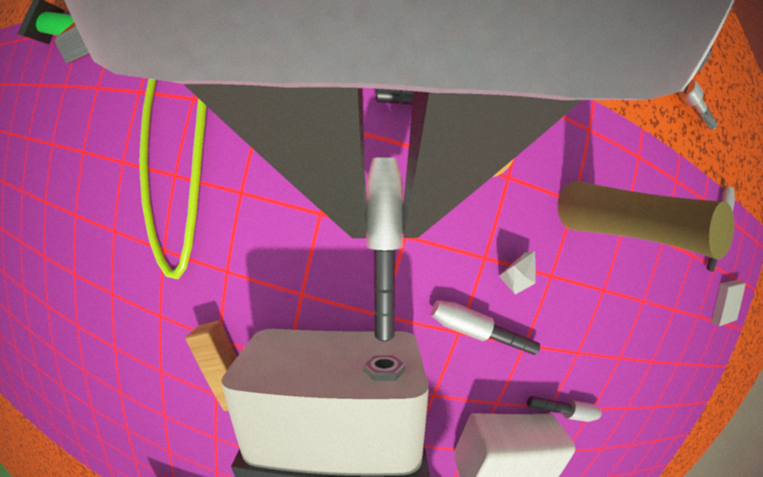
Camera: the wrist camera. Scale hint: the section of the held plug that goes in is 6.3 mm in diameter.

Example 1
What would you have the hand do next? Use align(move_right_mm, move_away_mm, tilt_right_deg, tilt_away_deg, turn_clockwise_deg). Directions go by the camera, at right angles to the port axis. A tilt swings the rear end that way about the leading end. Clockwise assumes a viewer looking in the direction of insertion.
align(0.0, 0.0, 0, 0, 0)
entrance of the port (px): (384, 363)
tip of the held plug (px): (384, 338)
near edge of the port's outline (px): (384, 368)
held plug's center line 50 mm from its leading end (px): (384, 178)
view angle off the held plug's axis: 63.3 degrees
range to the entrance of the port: 11.2 cm
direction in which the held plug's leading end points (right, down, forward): [0.00, 0.99, 0.15]
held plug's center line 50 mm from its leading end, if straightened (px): (384, 178)
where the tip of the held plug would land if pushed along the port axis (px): (384, 363)
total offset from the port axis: 0 mm
